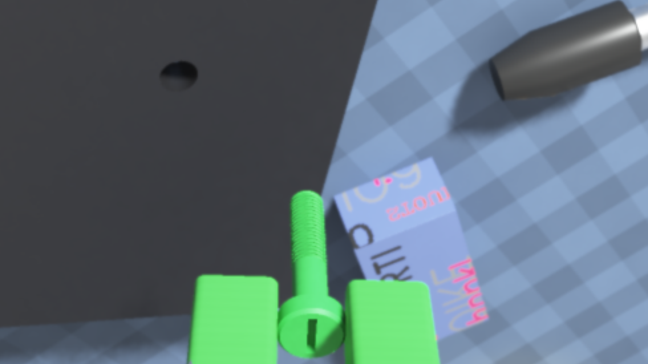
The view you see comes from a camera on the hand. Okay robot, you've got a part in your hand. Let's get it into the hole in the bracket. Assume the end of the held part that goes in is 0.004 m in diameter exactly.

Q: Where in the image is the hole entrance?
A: [178, 76]
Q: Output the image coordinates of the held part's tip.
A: [306, 203]
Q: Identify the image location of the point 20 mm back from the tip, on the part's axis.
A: [310, 319]
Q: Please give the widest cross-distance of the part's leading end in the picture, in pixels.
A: 33 px
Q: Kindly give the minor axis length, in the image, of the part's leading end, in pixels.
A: 26 px
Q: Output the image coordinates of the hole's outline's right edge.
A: [197, 70]
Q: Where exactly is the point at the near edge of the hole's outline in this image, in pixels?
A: [173, 62]
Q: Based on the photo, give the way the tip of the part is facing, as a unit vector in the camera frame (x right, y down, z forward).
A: [-0.04, -0.69, 0.72]
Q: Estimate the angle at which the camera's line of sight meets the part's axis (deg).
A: 39.2°
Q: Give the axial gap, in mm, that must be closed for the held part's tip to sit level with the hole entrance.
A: 27.4 mm
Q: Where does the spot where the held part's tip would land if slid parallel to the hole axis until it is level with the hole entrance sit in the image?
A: [252, 56]
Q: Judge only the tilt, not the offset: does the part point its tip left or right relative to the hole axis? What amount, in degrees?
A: right, 11.7°
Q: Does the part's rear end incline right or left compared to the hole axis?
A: left
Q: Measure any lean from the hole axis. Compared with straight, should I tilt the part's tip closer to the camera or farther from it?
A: Closer to the camera.
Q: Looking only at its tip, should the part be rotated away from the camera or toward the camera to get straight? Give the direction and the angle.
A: Toward the camera, 10.0°
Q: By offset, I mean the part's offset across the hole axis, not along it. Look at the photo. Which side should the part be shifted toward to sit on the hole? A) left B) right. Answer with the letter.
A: A
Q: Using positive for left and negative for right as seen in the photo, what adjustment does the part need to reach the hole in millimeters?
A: +10.0 mm
